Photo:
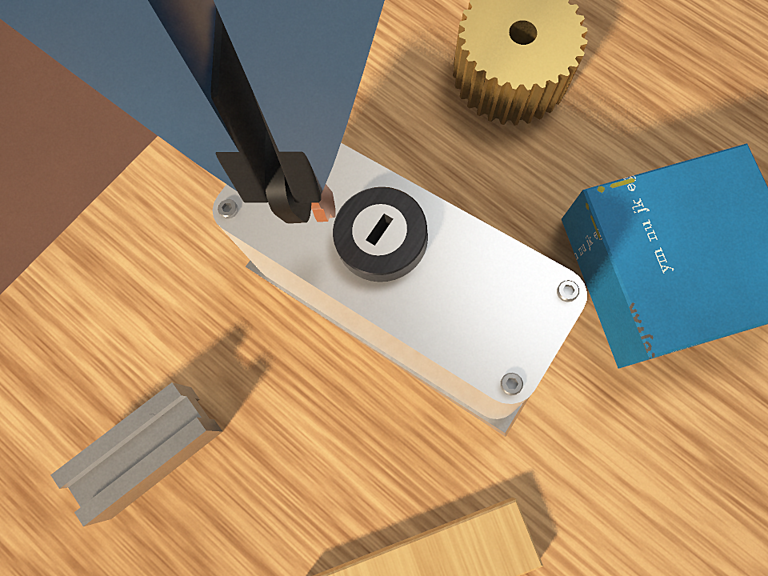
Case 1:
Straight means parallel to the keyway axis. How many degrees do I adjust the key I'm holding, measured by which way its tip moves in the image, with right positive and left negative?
-6°
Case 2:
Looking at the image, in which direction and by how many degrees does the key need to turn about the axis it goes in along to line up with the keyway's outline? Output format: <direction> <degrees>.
clockwise 34
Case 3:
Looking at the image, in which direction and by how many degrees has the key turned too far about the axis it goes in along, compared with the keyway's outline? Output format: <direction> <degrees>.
counterclockwise 34
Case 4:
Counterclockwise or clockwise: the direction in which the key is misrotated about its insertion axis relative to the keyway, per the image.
counterclockwise
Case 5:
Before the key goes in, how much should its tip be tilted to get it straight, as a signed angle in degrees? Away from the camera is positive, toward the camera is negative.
-8°
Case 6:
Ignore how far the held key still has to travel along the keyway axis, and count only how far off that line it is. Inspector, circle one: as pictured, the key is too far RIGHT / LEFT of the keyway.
Left
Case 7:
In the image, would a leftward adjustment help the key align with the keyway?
No
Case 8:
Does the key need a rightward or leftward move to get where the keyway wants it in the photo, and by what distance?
Rightward, 10.3 mm
